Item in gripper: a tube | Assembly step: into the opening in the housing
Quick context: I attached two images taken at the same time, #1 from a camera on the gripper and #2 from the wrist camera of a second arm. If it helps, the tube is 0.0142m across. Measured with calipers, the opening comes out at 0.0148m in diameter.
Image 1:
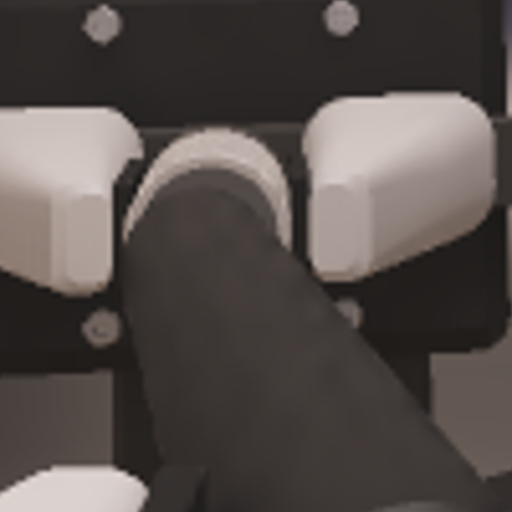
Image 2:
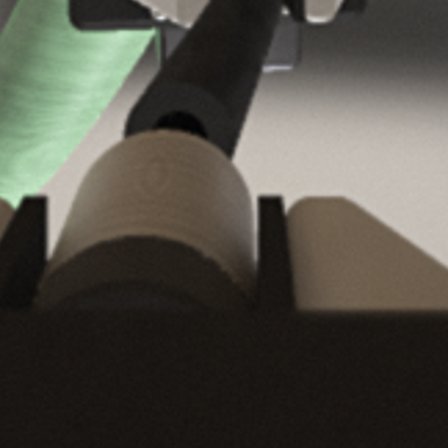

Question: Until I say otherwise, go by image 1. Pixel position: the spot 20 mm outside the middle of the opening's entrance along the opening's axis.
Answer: (202, 267)

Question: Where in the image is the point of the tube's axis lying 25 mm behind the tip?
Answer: (221, 312)

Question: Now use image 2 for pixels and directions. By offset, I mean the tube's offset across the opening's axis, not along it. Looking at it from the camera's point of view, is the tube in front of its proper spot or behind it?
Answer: behind

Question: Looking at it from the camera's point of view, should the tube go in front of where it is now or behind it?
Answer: front

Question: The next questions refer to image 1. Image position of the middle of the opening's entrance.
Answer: (208, 237)

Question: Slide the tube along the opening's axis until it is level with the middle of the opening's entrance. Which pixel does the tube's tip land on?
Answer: (207, 221)

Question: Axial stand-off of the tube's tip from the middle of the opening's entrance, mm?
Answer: 30 mm

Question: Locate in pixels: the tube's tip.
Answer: (198, 266)

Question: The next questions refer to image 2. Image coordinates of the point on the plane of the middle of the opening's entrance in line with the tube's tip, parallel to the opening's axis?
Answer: (163, 236)

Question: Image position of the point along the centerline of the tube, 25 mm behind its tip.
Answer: (205, 87)

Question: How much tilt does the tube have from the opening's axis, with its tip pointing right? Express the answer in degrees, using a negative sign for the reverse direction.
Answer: -6

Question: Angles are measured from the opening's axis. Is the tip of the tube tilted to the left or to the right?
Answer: The tip is tilted to the left.

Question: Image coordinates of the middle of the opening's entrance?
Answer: (163, 219)

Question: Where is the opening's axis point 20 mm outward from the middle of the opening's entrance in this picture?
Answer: (174, 153)

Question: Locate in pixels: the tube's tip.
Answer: (179, 139)
